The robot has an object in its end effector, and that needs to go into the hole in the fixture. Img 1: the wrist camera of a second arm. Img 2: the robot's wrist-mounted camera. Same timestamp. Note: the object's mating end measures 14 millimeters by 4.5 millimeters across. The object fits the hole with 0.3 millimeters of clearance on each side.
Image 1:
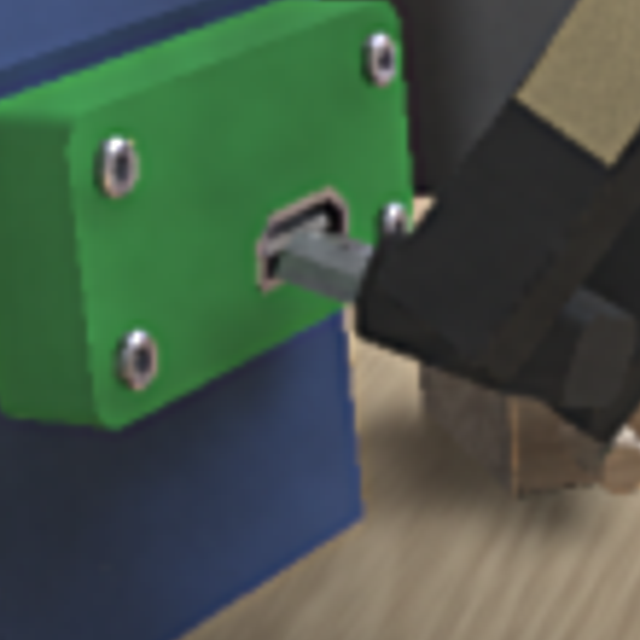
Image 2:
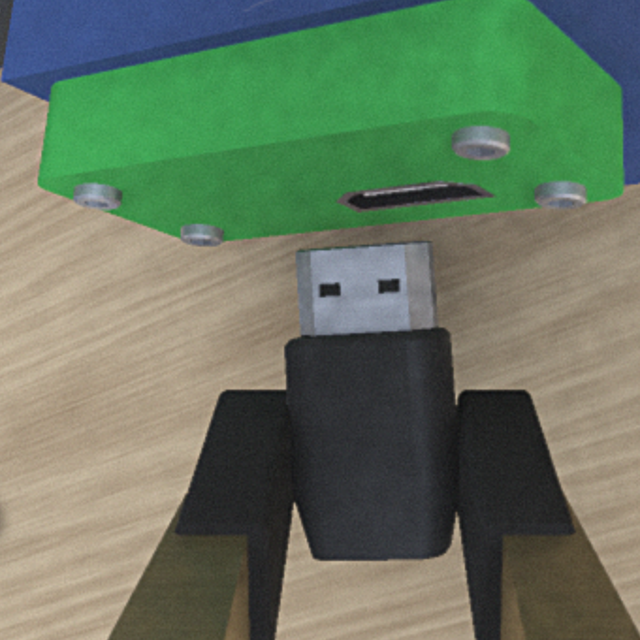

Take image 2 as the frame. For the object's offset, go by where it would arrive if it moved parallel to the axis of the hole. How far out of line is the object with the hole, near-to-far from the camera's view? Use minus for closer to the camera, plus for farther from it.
+3.1 mm
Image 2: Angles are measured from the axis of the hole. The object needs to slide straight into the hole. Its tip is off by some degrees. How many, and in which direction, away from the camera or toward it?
13 degrees, toward the camera.
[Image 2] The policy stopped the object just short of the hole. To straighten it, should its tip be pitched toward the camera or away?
Its tip should be pitched away from the camera.
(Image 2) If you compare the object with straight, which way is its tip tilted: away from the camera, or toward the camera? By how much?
Toward the camera, 13 degrees
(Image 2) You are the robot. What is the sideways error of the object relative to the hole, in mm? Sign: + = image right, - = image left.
-4.6 mm
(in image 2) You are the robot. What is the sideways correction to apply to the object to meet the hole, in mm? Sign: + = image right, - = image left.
+4.6 mm
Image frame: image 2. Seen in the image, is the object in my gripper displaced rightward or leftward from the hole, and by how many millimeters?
Leftward, 4.6 mm
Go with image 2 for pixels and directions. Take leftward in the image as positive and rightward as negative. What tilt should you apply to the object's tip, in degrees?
-7°
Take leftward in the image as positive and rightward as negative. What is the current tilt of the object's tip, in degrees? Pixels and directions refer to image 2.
7°
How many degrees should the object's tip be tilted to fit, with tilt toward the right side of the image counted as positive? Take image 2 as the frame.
7°
